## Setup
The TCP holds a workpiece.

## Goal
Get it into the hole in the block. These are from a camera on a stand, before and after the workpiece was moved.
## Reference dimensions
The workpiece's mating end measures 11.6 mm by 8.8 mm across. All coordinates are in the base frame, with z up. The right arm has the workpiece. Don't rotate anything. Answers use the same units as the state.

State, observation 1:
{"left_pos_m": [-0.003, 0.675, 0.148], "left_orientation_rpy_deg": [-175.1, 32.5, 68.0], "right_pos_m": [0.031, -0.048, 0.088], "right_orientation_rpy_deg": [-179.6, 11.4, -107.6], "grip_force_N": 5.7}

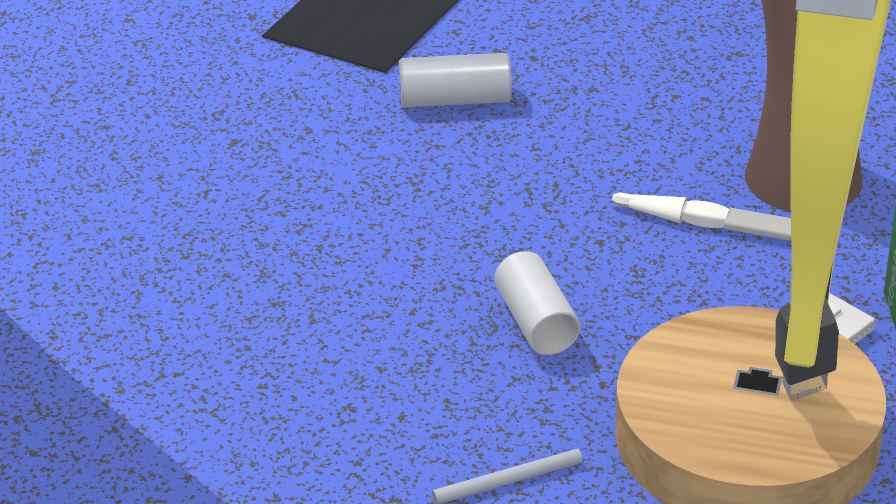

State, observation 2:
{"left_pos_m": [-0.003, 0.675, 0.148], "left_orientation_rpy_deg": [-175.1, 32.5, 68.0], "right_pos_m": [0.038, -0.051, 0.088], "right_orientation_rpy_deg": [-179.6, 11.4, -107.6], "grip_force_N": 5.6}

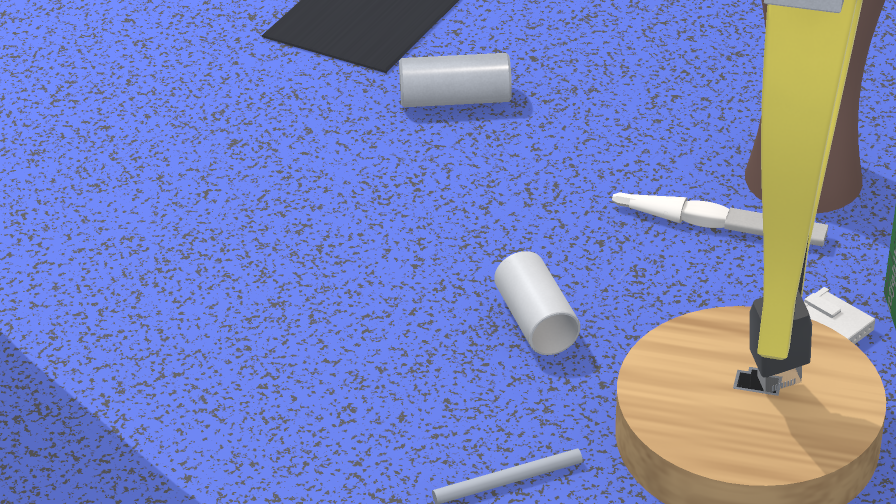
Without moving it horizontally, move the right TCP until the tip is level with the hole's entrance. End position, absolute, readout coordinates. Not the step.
[0.038, -0.051, 0.085]
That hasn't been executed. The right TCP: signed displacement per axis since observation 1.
[0.007, -0.003, 0.000]
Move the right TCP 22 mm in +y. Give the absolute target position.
[0.038, -0.029, 0.088]
